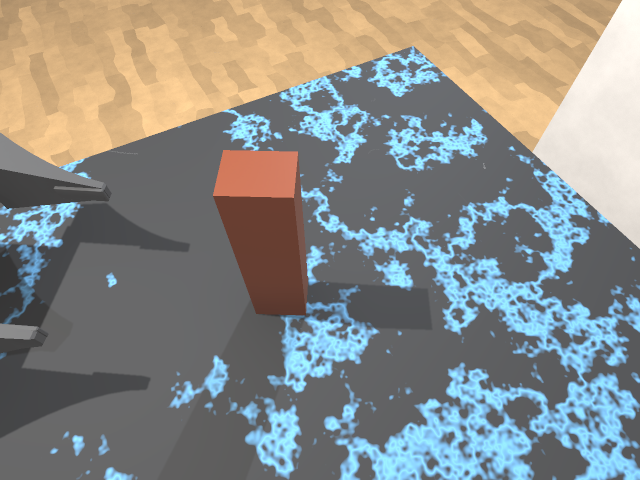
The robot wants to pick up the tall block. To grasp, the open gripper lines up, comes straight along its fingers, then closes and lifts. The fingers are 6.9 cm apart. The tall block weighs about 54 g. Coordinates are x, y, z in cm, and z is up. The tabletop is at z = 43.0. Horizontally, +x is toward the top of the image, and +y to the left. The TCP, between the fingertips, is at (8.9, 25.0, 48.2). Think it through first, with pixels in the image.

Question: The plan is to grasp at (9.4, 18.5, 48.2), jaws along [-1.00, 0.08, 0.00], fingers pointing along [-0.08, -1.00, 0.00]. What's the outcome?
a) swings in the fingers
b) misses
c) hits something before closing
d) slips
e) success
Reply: Open fingertips: (204, 319) and (236, 189)
Their height above the table: 5.2 cm
Way in: clear.
Between the pads: nothing. They close 0.9 cm short of it.
Answer: b
